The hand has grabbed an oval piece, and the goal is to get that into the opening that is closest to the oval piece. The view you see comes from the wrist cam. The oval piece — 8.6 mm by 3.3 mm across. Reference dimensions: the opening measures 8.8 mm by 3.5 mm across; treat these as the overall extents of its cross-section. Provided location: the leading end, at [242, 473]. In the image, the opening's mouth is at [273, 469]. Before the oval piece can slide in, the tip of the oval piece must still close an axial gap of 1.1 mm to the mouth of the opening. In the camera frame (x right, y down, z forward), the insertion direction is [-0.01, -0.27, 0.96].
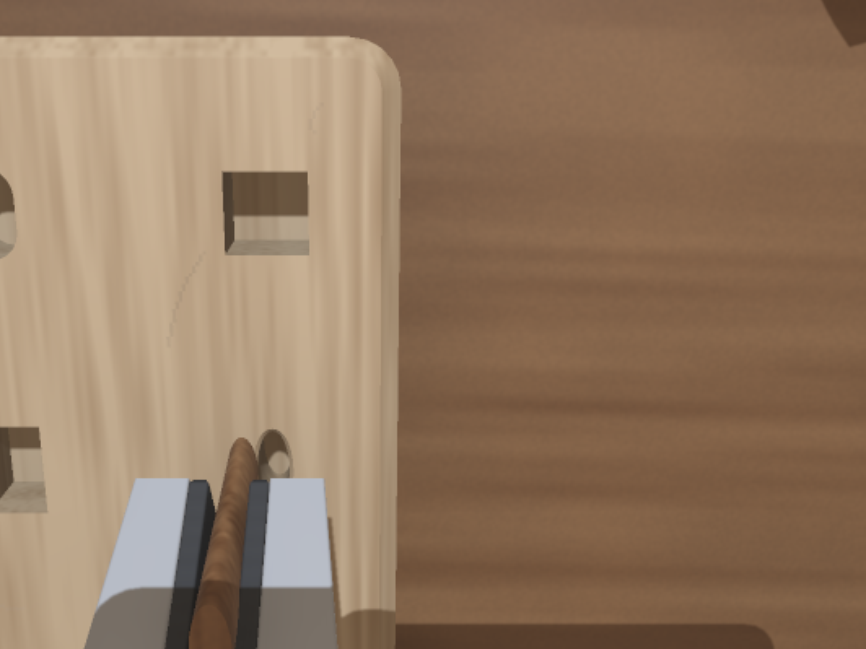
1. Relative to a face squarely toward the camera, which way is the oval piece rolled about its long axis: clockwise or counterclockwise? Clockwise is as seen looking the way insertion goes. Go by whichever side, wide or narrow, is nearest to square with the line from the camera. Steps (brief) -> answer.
Across its leading end, its midline runs from [227, 473] to [258, 473]
Square to the camera, that would run from [227, 471] to [257, 476]
So it's rolled about 11° counterclockwise
=> counterclockwise
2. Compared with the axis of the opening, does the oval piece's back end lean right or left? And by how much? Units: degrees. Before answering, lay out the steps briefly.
Leading end at [242, 473]
20 mm back along its center line: [224, 576]
If it were straight, that would be at [216, 577]
The difference has a component of 8.0 px right
At about 11.45 px/mm, that's 8.0 / 11.45 = 0.7 mm
Its back end leans asin(0.7 / 20) = 2° that way, so its leading end points left
=> right, 2°
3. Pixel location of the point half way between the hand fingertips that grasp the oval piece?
[236, 513]
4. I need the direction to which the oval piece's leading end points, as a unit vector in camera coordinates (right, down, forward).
[-0.05, -0.27, 0.96]
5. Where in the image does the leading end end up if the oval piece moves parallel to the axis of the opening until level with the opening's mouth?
[244, 469]
